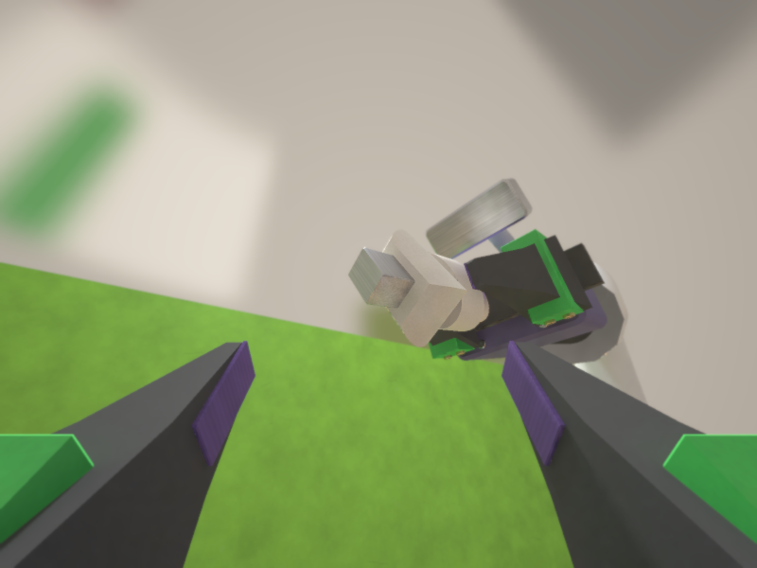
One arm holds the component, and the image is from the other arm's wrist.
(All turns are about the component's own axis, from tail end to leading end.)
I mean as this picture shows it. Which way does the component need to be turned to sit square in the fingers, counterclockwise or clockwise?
Clockwise
